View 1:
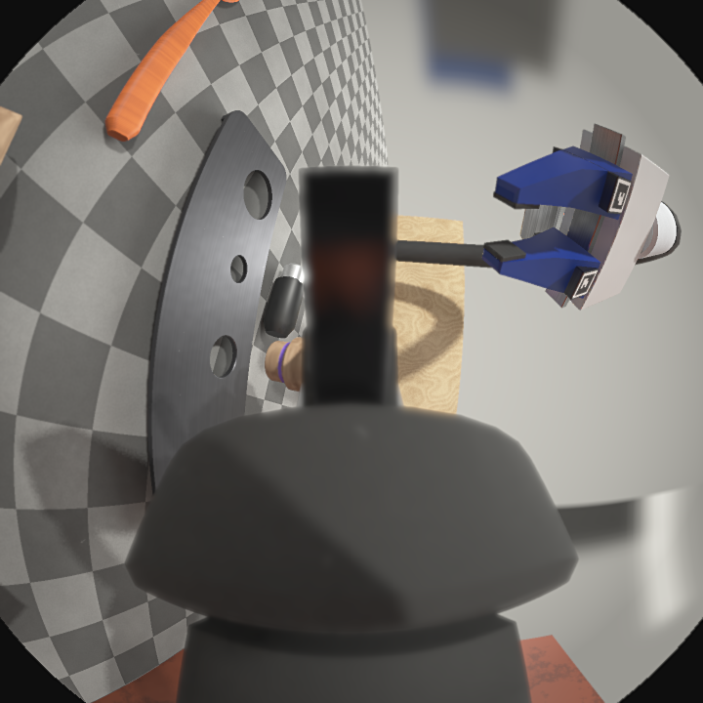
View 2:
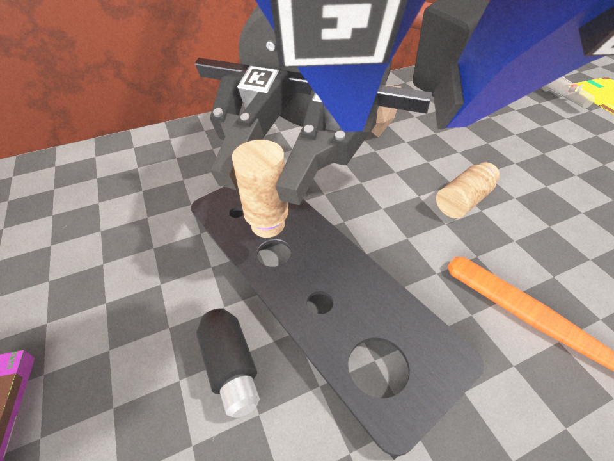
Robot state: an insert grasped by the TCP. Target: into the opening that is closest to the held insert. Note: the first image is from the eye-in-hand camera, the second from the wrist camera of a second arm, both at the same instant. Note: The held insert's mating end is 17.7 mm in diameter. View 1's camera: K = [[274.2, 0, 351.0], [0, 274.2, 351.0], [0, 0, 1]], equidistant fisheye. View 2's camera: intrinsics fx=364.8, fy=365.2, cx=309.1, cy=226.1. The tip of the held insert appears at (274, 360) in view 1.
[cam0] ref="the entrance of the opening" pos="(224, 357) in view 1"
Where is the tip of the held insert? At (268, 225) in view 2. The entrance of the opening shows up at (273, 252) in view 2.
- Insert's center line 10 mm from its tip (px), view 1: (294, 363)
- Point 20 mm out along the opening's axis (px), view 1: (258, 363)
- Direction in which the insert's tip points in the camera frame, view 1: [-0.97, -0.12, 0.22]
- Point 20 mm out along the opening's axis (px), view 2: (270, 229)
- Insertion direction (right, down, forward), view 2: [0.01, 0.68, 0.73]
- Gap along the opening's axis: 27 mm
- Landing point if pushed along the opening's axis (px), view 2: (272, 256)
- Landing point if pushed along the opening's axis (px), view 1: (227, 352)
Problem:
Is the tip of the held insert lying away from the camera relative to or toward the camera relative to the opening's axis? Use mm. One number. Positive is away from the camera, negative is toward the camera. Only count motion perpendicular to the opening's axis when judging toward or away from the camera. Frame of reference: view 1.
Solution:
2
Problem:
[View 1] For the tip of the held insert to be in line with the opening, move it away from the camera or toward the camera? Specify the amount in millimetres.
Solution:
Toward, 2 mm
